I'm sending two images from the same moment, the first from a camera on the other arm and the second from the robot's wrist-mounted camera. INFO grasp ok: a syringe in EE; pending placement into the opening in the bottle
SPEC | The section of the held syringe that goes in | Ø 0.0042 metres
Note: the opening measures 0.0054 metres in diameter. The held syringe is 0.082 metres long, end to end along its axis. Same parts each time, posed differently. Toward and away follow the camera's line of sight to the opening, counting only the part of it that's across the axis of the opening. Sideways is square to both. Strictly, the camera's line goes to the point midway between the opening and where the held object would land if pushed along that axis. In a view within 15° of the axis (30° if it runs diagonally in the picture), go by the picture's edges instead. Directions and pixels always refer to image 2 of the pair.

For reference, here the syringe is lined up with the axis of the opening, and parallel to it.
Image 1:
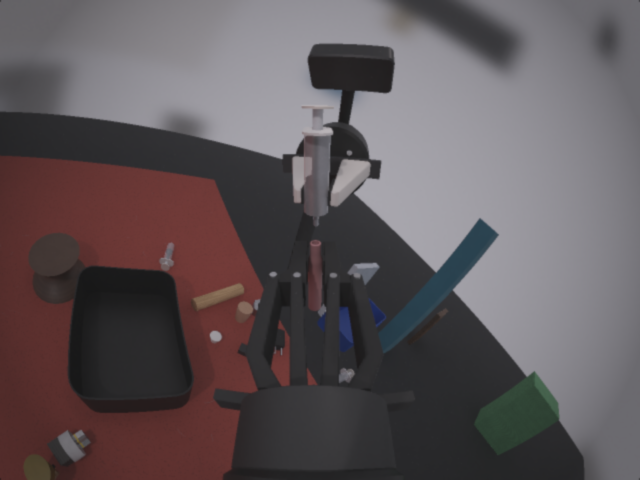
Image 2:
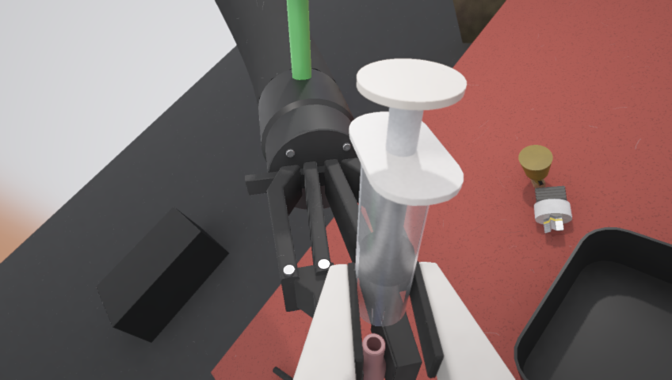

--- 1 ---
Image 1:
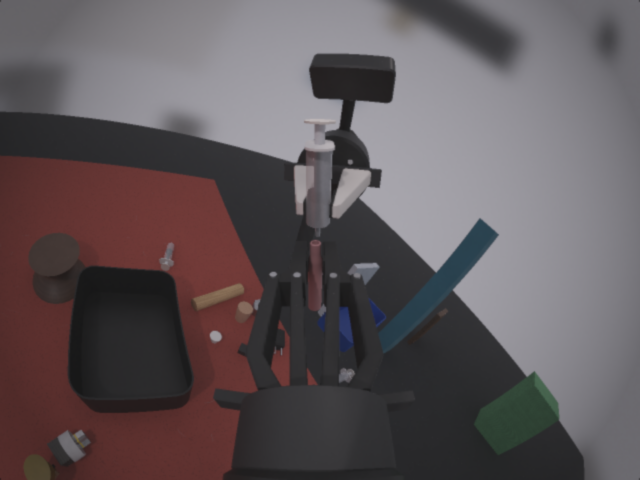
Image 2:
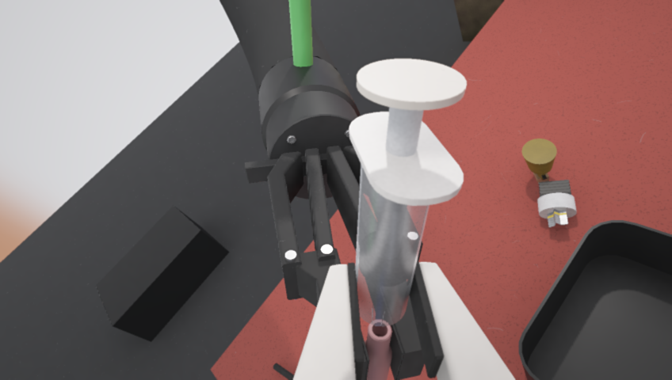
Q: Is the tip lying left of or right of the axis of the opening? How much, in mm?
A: left, 1.3 mm
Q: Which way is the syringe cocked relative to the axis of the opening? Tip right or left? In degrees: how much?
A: 0 degrees
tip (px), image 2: (377, 321)
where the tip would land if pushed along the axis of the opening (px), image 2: (375, 330)

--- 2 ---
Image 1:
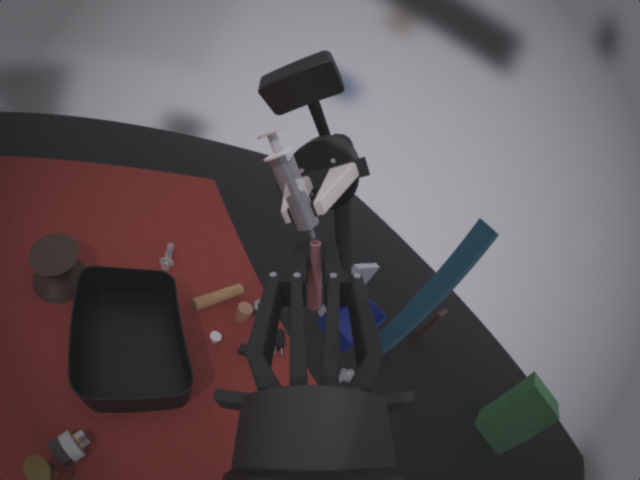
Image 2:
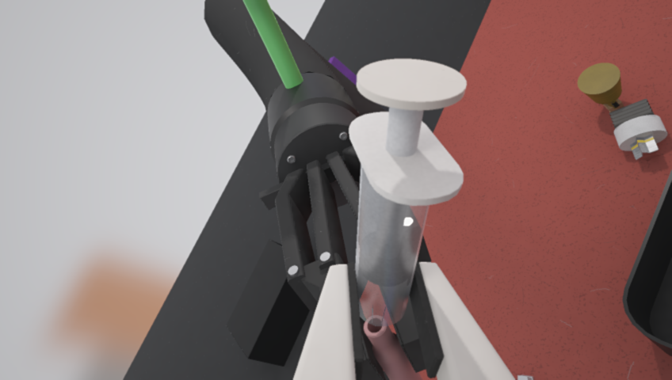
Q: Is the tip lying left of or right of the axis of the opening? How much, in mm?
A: right, 1.3 mm
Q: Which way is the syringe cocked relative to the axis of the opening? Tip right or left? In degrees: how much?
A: left, 19 degrees
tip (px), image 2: (377, 321)
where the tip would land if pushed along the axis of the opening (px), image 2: (380, 326)

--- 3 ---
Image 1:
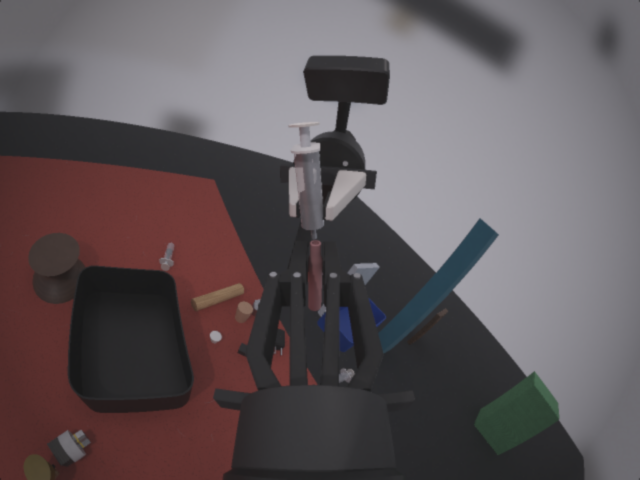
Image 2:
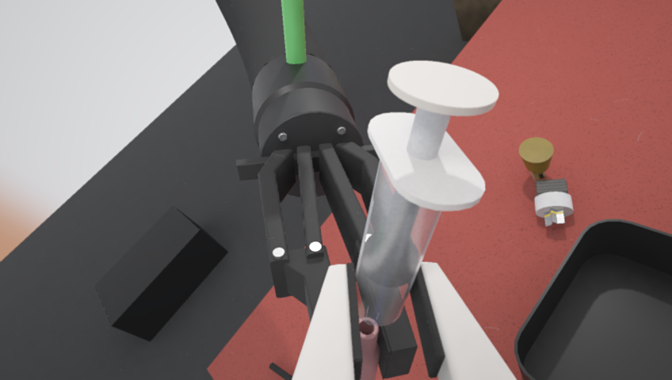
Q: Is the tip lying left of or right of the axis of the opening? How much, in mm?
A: right, 1.1 mm
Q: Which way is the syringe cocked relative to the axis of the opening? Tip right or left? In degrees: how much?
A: left, 5 degrees
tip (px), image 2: (370, 320)
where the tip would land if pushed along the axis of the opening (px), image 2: (369, 326)

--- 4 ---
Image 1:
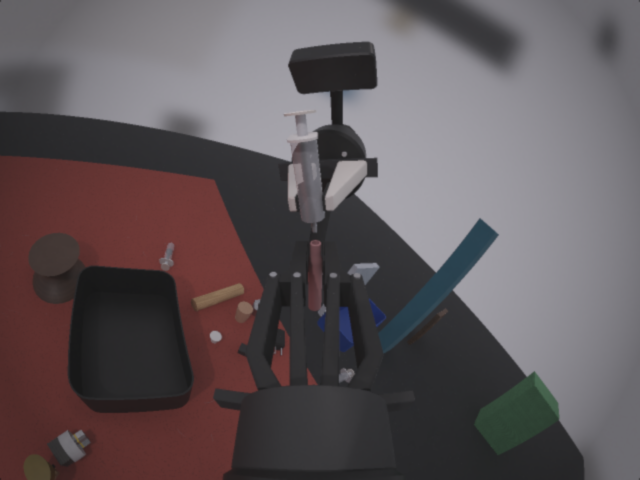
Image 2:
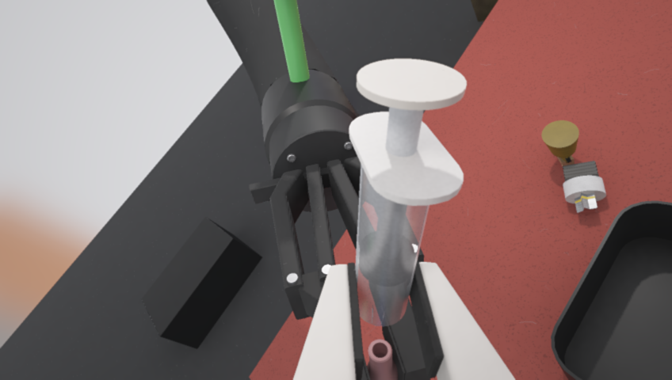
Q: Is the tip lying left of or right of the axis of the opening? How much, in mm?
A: left, 0.1 mm
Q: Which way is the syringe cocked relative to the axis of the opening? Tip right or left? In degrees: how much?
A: left, 7 degrees
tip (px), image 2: (377, 321)
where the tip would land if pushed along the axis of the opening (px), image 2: (378, 339)

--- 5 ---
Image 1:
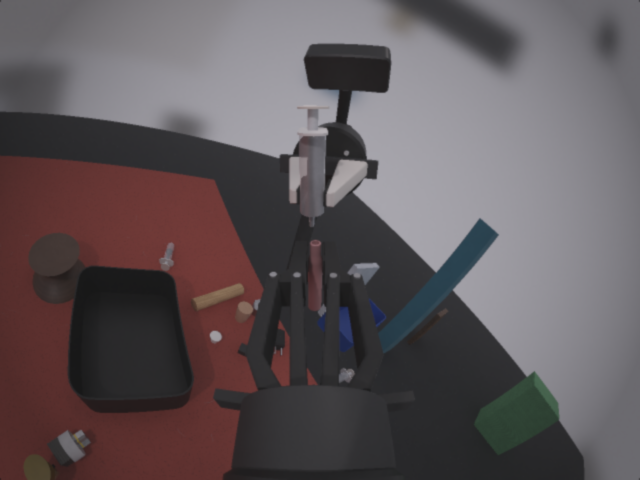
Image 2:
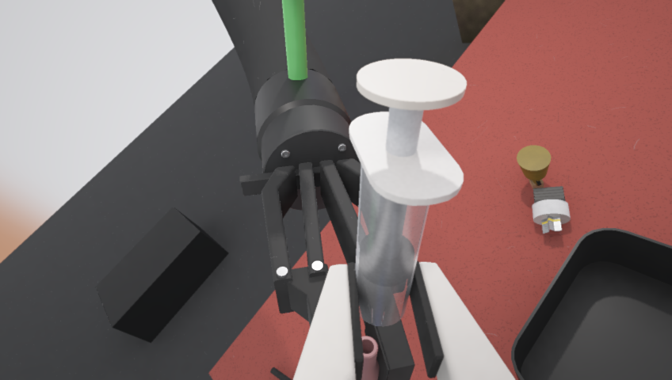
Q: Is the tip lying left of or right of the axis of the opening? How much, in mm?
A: right, 2.5 mm
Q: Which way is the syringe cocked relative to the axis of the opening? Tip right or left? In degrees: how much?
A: 0 degrees
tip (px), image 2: (377, 321)
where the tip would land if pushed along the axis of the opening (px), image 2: (374, 343)
